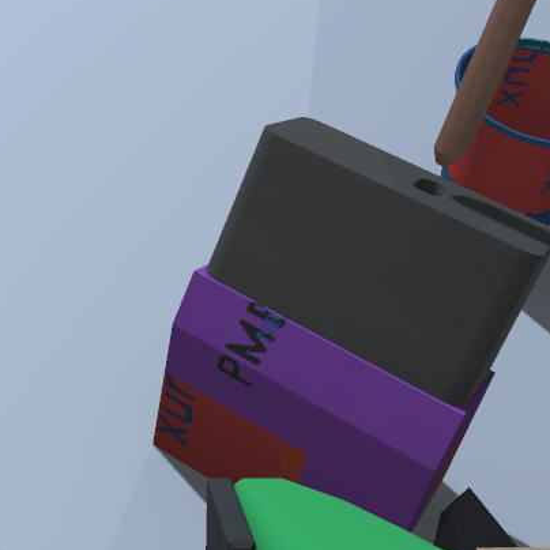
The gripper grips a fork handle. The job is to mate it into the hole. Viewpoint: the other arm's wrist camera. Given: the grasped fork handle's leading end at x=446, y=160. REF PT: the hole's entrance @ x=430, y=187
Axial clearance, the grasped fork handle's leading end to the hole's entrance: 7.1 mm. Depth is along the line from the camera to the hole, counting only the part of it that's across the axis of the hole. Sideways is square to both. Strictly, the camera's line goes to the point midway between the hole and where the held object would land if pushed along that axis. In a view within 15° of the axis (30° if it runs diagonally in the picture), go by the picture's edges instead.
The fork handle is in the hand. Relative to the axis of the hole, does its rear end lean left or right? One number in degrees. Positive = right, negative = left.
-2

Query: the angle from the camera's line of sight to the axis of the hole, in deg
78 degrees

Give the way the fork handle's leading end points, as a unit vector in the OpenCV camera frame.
[-0.20, 0.81, 0.55]

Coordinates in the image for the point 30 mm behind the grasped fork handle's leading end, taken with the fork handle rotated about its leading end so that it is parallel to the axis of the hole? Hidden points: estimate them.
x=502, y=42

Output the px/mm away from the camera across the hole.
0.9

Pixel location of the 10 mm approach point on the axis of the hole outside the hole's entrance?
x=448, y=149

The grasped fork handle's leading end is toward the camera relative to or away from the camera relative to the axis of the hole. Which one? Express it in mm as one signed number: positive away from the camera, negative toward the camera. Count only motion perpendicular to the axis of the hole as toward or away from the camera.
1.7

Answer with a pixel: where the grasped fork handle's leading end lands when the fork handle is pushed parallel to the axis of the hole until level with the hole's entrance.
x=433, y=186

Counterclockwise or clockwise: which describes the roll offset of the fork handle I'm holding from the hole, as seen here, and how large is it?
Clockwise, 6°.

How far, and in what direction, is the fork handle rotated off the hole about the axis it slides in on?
6 degrees clockwise

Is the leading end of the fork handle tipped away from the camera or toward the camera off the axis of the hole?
Away

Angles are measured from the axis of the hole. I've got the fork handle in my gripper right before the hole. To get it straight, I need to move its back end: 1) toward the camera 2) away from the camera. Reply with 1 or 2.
2
